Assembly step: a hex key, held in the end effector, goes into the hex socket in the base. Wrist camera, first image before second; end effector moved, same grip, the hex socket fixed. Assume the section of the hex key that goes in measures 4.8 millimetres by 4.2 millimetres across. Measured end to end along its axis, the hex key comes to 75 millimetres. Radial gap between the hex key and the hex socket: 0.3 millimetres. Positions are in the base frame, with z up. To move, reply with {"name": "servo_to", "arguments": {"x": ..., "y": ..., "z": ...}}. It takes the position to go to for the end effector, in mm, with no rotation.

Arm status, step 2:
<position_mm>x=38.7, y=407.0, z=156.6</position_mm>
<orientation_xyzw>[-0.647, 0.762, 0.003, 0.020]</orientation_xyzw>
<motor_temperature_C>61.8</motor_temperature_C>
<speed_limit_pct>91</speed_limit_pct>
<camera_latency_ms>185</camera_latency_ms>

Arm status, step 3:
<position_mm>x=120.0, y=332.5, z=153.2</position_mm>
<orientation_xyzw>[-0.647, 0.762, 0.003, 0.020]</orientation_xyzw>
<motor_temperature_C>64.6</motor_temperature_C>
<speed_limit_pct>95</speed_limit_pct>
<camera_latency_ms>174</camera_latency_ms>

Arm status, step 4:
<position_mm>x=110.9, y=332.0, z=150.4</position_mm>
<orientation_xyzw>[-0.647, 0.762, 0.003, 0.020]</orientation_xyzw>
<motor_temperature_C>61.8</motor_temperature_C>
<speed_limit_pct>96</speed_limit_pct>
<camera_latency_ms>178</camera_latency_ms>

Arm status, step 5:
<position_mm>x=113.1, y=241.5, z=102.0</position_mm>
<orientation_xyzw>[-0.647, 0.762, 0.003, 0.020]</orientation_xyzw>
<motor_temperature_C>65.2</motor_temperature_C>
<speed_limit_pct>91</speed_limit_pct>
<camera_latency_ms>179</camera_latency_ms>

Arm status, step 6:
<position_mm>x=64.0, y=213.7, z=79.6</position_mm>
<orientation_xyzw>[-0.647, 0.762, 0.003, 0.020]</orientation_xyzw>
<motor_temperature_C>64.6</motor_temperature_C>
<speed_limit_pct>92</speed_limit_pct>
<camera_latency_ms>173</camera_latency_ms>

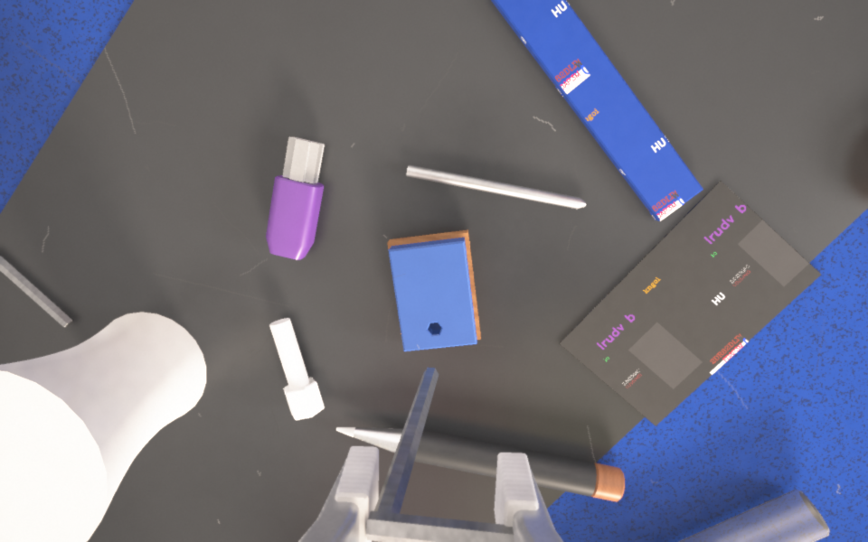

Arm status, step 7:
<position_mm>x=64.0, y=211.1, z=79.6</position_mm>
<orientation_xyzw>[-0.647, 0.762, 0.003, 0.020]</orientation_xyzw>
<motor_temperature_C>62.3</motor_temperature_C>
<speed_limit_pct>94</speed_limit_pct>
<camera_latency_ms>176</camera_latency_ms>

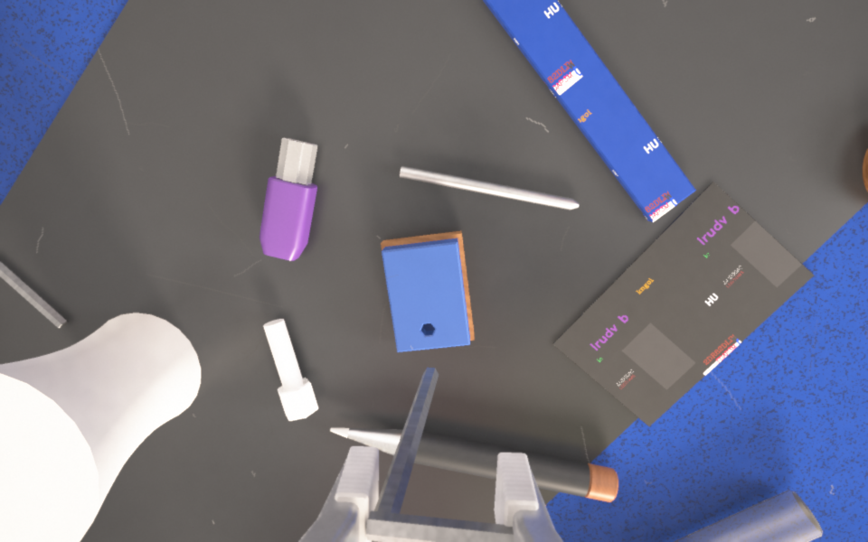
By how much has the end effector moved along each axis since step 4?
x=-46.9, y=-120.9, z=-70.8
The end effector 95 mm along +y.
{"name": "servo_to", "arguments": {"x": 64.0, "y": 306.1, "z": 79.6}}
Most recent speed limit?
94%
